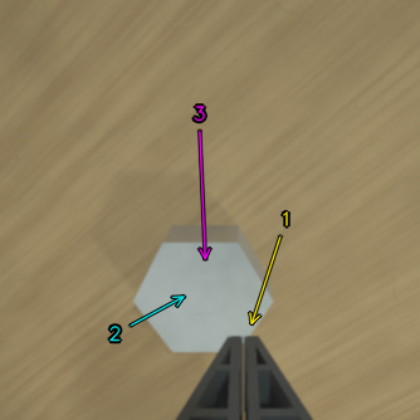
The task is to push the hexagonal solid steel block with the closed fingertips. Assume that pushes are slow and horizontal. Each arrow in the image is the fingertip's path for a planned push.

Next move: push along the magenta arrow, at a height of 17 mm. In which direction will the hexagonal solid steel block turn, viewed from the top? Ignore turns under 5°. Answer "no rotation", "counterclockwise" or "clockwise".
no rotation
